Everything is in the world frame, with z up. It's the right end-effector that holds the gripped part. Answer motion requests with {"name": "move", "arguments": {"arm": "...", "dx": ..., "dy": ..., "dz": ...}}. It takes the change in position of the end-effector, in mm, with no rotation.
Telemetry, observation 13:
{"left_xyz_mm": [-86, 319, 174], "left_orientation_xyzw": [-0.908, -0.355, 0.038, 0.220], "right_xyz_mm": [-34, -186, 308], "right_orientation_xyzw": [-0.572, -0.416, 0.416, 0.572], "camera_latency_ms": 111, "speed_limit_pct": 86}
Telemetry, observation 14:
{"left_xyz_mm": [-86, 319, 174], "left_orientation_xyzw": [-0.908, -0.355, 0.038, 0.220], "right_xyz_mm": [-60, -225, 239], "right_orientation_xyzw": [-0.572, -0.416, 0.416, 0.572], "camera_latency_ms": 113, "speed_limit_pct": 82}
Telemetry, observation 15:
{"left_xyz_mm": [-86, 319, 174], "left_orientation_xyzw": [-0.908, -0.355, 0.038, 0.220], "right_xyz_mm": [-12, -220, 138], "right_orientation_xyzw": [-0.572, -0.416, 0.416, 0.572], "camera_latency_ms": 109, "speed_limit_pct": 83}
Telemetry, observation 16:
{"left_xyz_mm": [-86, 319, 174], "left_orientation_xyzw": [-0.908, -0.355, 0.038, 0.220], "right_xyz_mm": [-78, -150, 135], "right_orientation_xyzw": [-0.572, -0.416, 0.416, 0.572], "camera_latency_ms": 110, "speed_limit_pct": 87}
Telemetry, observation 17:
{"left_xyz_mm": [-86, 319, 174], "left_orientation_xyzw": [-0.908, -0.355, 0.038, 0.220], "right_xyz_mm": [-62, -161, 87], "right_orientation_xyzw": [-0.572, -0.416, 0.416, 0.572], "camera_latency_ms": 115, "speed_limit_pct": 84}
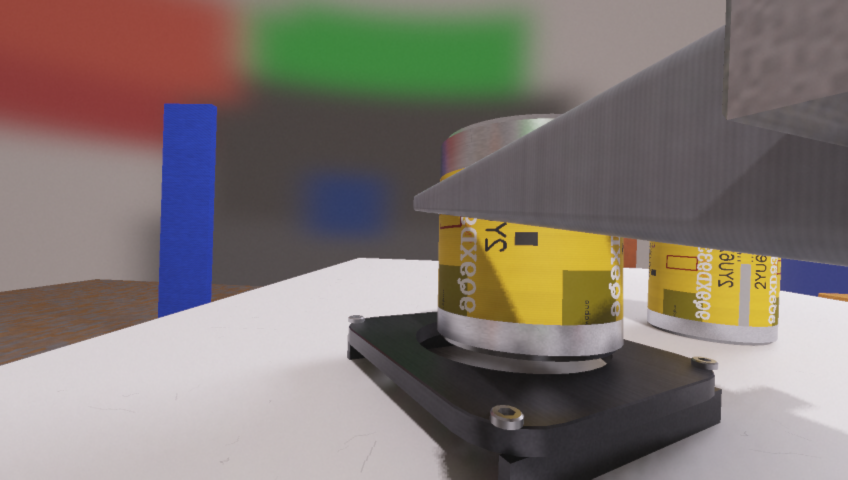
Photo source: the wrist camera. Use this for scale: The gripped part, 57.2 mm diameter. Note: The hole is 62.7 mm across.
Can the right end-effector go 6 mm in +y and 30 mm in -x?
{"name": "move", "arguments": {"arm": "right", "dx": -30, "dy": 6, "dz": 0}}
